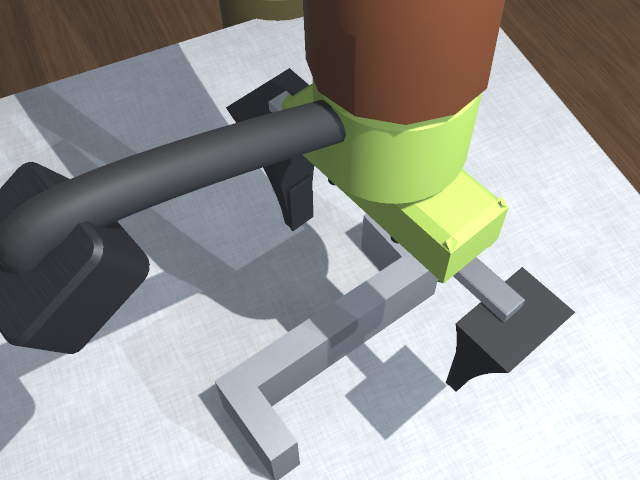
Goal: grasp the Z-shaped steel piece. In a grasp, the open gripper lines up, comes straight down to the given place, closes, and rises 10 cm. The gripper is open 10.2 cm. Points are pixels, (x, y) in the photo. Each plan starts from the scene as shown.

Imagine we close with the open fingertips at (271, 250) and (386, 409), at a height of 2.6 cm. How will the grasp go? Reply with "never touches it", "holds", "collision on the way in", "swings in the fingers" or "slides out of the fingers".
holds

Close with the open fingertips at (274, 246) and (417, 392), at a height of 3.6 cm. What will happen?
The fingers miss it, and close on air.

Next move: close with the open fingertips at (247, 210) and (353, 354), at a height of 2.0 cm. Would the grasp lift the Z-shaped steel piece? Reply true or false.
true

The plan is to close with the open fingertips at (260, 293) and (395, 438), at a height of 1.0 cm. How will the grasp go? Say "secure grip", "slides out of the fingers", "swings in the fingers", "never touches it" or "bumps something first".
secure grip

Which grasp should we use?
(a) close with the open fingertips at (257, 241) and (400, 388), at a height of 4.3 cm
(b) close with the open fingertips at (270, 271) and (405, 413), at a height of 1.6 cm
(b)
